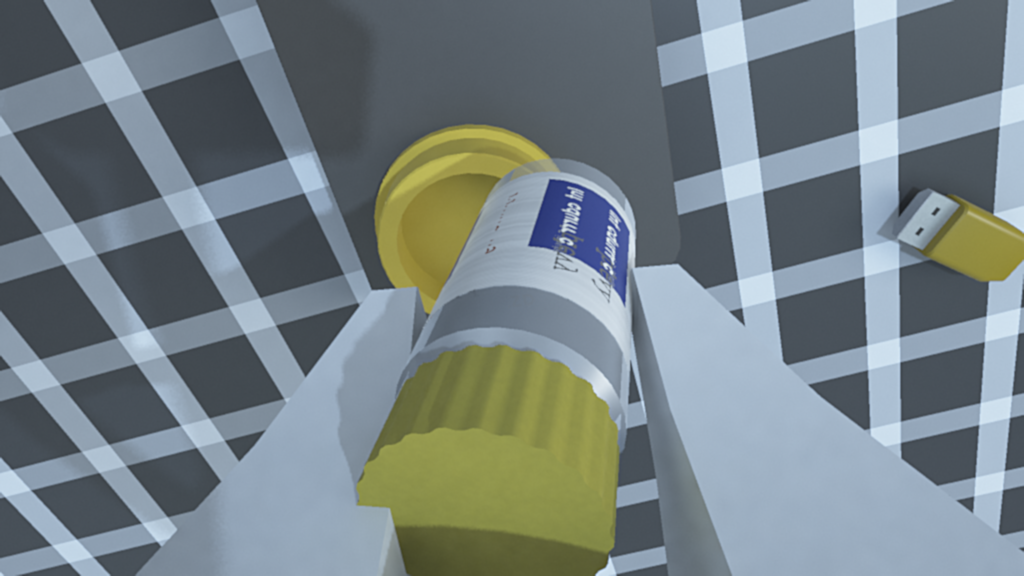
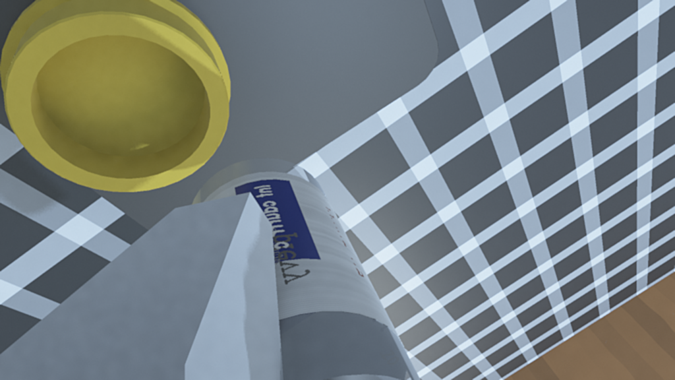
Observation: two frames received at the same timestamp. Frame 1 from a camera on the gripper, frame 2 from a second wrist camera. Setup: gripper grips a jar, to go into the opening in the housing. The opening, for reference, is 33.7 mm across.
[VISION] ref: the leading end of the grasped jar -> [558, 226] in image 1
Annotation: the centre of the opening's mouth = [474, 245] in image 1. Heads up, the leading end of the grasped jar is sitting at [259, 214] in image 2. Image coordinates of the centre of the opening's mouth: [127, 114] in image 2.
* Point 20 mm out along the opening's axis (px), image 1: [472, 292]
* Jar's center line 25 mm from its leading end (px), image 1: [538, 305]
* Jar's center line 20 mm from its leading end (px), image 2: [276, 281]
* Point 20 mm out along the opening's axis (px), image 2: [129, 170]
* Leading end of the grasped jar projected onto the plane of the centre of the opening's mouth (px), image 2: [234, 139]
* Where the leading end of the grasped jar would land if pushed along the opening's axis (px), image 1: [547, 169]
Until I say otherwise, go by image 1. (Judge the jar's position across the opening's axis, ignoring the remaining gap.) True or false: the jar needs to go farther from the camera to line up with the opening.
True
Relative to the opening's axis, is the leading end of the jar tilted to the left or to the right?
Right
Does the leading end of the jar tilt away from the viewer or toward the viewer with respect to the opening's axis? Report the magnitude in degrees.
1 degree toward
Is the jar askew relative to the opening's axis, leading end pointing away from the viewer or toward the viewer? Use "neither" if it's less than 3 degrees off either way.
neither
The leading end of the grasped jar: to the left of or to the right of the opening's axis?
Right
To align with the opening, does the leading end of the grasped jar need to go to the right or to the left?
Left
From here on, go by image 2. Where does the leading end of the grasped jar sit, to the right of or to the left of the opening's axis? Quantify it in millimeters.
21 mm right
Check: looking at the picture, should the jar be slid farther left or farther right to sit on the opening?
Farther left
